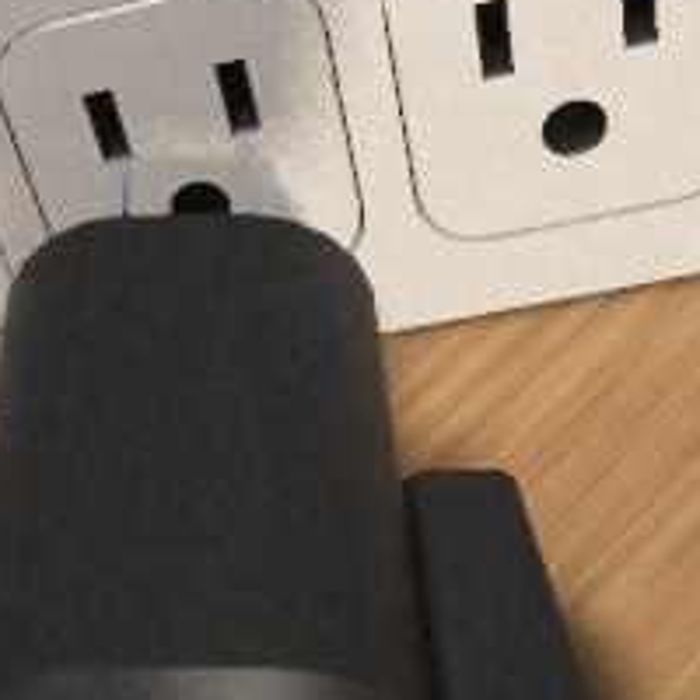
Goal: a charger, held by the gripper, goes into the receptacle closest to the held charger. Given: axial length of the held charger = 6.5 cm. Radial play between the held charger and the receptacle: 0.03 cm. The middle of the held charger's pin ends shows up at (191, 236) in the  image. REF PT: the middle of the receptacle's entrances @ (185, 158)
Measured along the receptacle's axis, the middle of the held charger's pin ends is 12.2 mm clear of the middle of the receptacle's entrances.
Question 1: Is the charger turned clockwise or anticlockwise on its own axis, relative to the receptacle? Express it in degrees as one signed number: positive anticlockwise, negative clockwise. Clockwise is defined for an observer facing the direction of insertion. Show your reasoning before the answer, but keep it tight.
Across its tip, its midline runs from (113, 236) to (269, 236)
Matched to the receptacle, that would run from (116, 252) to (268, 220)
So it's rolled about 14° clockwise
So: -14
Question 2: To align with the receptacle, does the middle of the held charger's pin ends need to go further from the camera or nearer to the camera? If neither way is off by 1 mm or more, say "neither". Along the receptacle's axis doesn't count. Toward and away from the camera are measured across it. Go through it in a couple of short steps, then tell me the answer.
Tip at (191, 236), receptacle at (185, 158)
Gap along the axis ≈ 12.2 mm
Pushed straight in, it lands at (191, 163)
Its miss has a component of 5.0 px further from the camera
Scale that way ≈ 8.94 px/mm
Offset = 5.0 / 8.94 = 0.6 mm
So: neither
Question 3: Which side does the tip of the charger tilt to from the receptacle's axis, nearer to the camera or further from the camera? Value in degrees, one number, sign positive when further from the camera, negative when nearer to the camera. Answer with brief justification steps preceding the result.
If it were straight, the charger would be seen about 35° from end-on
It's seen about 35° from end-on
Its back end leans 35 - 35 = 0°
So: 0
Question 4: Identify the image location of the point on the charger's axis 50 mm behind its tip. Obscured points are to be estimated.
(188, 676)
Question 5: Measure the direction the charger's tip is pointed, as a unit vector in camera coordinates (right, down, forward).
[0.02, -0.69, 0.73]
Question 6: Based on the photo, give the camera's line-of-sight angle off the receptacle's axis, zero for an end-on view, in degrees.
32°
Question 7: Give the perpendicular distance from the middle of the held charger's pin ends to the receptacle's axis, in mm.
0.8 mm
